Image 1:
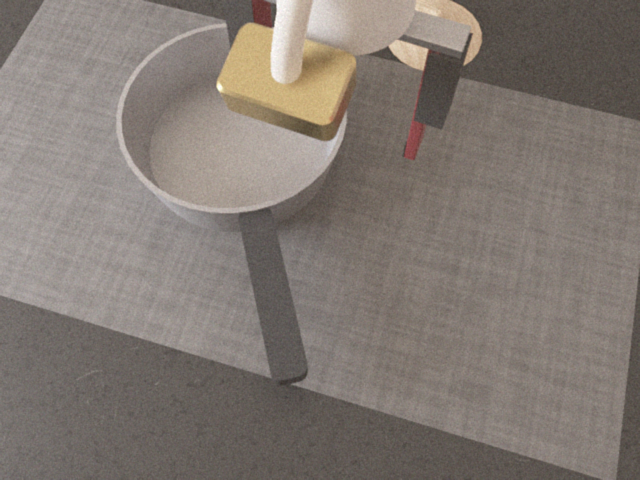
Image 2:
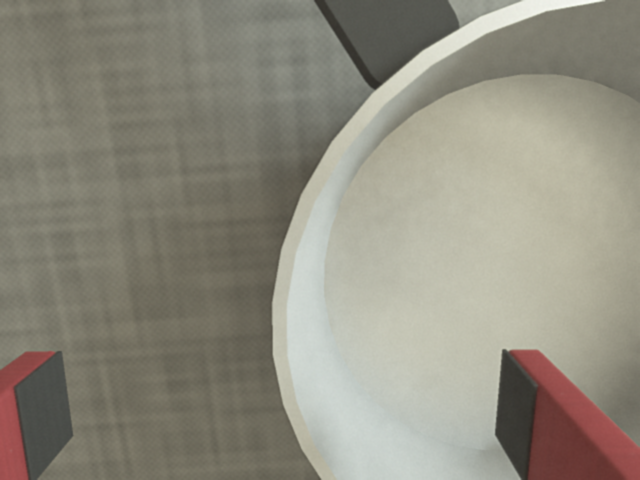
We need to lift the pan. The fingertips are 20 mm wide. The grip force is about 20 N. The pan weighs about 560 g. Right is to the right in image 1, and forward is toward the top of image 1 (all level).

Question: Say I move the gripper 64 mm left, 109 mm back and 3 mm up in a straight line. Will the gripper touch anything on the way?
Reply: No
